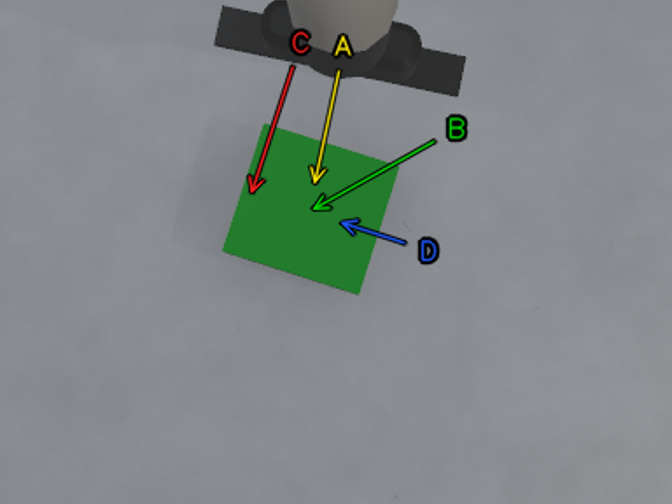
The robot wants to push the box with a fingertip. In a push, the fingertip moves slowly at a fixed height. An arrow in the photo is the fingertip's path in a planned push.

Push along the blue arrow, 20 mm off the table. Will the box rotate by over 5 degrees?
No

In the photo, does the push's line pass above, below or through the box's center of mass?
Through it

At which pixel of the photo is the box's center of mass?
(311, 210)

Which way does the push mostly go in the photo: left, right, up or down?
left

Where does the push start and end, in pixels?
From (404, 242) to (342, 223)
